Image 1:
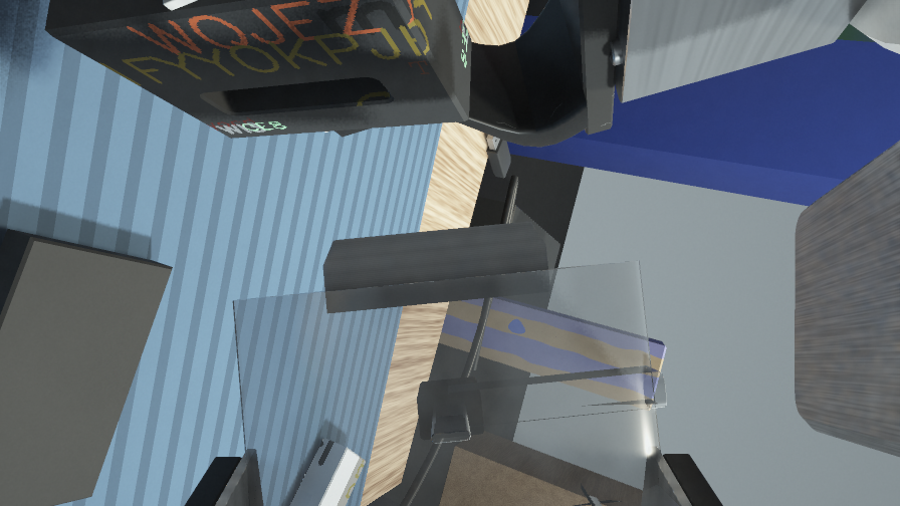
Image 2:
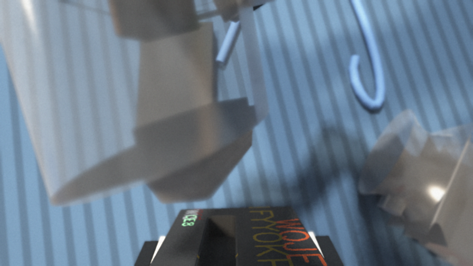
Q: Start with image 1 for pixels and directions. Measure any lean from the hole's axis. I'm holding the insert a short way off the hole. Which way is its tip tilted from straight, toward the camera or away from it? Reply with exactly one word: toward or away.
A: toward

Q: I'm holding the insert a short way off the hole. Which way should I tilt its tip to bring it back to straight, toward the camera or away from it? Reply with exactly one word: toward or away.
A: away

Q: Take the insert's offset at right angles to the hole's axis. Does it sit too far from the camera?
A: No.

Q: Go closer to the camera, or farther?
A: Farther.

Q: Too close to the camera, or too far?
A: Too close.

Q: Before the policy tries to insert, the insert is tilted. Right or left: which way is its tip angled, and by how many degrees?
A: Left, 9 degrees

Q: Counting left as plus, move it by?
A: 21.9 mm

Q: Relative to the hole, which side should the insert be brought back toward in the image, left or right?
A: Left

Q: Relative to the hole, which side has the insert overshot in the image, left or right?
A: Right
